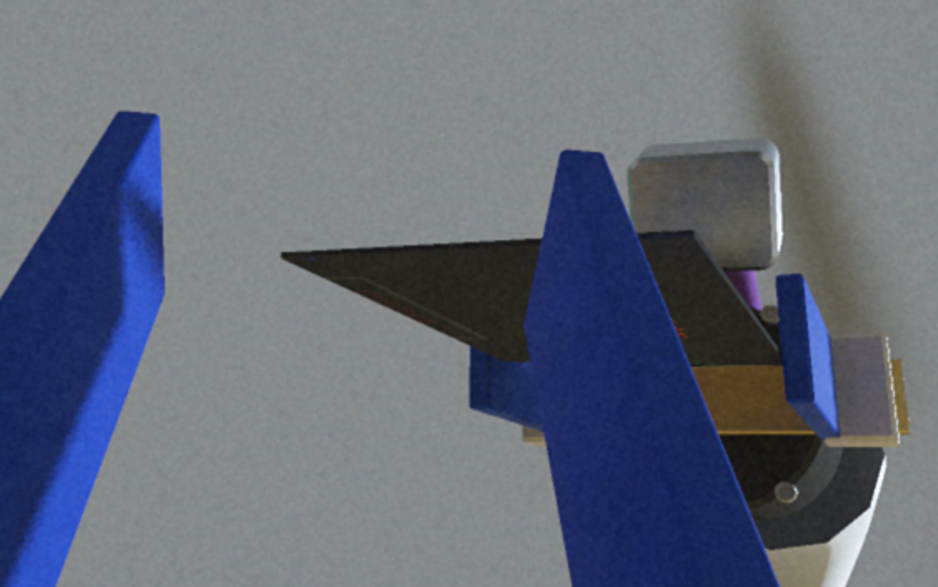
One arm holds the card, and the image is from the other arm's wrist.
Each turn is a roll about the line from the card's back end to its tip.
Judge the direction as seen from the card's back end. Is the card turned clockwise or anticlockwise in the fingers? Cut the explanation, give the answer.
Anticlockwise
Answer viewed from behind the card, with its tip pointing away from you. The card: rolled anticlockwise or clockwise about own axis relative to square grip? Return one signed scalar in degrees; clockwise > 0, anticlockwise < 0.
-3.1
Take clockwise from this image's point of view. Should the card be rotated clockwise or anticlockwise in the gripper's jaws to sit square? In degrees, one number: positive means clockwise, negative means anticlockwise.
-3.1
